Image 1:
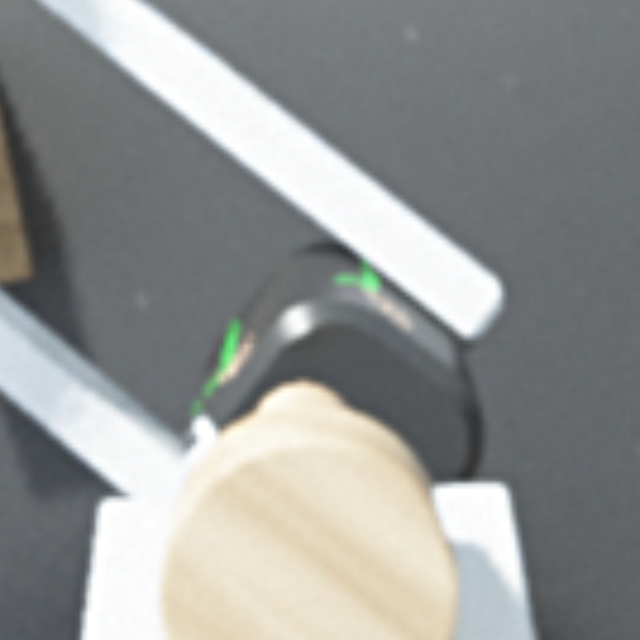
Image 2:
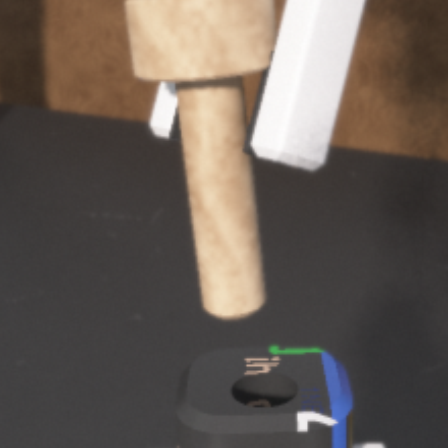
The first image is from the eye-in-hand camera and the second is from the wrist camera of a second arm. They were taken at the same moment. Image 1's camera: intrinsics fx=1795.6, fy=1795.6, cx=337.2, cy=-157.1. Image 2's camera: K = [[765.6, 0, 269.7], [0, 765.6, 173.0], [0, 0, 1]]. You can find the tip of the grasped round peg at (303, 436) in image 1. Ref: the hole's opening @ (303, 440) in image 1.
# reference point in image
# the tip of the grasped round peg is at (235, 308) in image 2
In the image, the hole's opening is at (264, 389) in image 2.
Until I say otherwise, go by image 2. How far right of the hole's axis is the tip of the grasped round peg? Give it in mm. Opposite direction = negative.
-4.1
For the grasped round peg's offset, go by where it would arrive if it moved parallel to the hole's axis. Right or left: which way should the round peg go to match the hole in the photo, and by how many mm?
Right, 4.1 mm
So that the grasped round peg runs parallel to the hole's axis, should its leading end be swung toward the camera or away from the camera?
toward
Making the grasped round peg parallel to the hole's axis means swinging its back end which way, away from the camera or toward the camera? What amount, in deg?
2° away
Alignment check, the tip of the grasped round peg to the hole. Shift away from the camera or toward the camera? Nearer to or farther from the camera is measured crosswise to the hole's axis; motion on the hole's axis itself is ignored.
away
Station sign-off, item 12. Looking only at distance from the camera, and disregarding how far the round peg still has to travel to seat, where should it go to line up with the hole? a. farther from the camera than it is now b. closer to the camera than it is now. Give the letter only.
a
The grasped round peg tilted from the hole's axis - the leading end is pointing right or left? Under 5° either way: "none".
none
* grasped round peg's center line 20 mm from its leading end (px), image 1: (304, 490)
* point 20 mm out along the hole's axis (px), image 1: (300, 506)
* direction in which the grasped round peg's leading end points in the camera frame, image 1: [-0.03, 0.11, 0.99]
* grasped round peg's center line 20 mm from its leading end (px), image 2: (220, 182)
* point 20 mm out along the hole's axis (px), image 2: (260, 272)
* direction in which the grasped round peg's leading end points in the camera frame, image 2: [0.09, 0.96, 0.28]
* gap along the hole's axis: 15.5 mm
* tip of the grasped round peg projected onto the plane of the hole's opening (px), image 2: (239, 399)
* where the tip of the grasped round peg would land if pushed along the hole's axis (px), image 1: (305, 390)
